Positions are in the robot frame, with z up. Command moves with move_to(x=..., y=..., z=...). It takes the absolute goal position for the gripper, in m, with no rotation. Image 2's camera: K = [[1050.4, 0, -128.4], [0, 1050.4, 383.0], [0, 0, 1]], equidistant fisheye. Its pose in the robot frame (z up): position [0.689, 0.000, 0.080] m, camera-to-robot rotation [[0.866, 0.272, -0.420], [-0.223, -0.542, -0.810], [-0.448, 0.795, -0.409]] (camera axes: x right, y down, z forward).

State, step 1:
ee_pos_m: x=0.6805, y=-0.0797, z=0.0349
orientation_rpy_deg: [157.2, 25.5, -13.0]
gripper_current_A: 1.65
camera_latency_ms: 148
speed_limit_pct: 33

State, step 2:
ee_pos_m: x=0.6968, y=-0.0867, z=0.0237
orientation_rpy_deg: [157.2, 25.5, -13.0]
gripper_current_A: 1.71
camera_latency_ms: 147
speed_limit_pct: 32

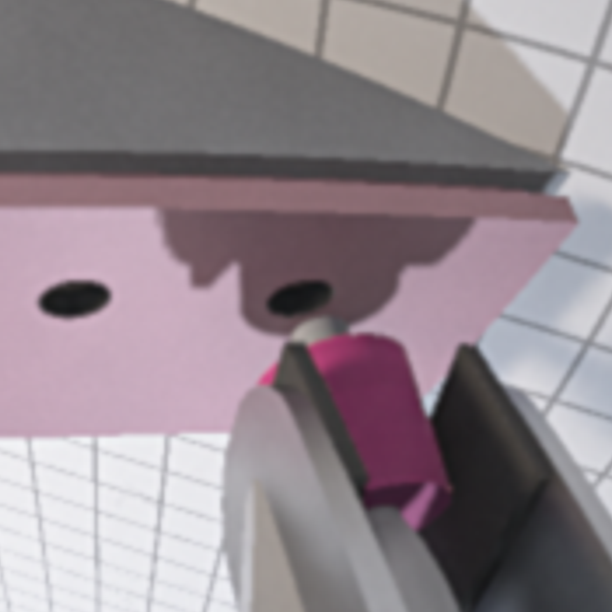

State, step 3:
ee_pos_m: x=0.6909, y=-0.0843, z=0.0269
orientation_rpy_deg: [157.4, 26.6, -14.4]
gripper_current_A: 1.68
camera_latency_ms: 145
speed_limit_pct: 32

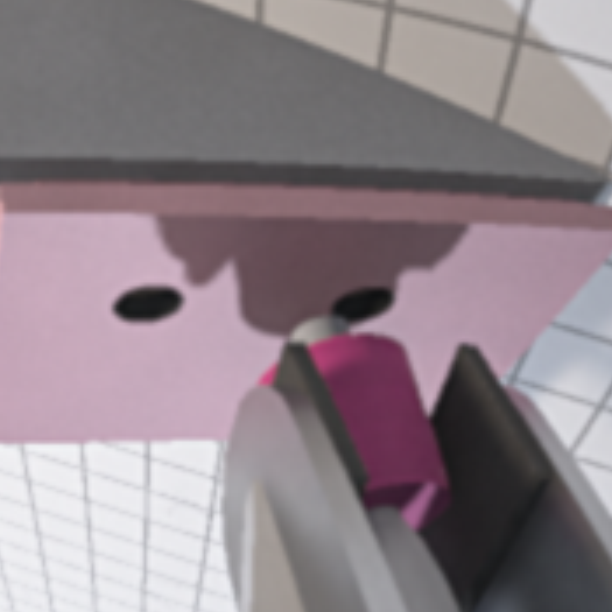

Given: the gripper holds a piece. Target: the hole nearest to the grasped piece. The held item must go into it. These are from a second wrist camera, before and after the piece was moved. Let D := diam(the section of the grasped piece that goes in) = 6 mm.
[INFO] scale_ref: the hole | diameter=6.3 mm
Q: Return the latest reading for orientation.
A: [157.4, 26.6, -14.4]
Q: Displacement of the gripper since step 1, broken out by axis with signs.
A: x=0.0104, y=-0.0046, z=-0.0080
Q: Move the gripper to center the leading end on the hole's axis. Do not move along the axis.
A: move_to(x=0.6946, y=-0.0804, z=0.0255)
